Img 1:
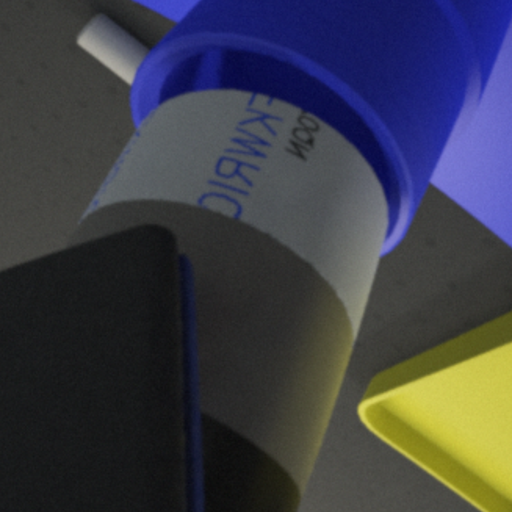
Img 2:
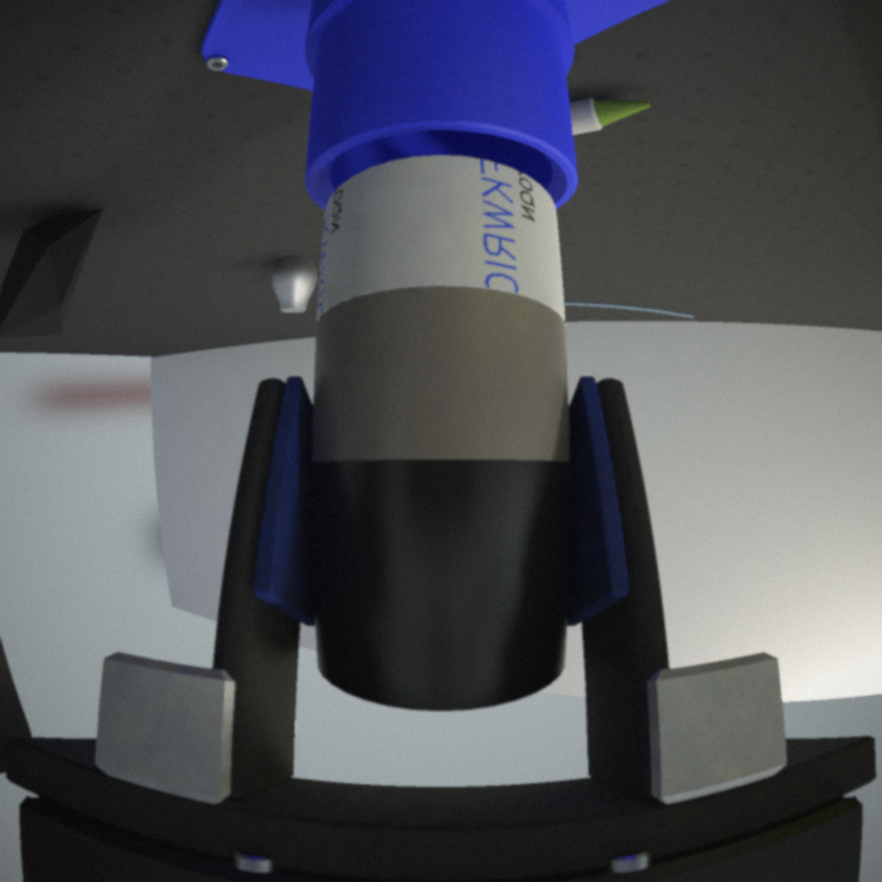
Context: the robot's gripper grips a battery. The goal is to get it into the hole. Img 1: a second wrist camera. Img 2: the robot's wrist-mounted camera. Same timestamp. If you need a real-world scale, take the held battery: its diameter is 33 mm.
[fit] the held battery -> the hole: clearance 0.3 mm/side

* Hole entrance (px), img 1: [262, 164]
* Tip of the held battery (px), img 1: [256, 194]
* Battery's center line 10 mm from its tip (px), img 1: [229, 255]
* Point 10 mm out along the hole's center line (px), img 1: [226, 218]
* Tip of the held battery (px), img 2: [440, 220]
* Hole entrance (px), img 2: [441, 191]
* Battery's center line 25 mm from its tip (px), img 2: [440, 389]
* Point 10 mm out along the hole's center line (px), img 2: [442, 252]
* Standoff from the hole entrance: 6 mm
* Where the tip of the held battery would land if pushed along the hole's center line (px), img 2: [440, 186]
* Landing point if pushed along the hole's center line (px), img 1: [275, 165]
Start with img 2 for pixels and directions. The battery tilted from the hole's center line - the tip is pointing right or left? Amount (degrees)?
0.5° right
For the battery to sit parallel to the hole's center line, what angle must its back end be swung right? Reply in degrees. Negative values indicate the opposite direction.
0.5
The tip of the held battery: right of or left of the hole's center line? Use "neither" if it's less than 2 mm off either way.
neither
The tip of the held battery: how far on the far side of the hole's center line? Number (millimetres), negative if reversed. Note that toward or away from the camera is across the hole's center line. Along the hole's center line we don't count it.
-2
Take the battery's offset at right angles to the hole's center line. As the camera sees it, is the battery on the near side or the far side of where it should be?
the near side
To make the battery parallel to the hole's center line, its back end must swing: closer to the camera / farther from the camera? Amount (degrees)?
9.2° farther
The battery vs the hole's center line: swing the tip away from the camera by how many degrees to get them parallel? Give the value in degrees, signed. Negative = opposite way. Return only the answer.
-9.2
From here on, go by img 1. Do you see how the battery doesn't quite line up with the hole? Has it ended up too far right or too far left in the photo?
It's ended up too far right.
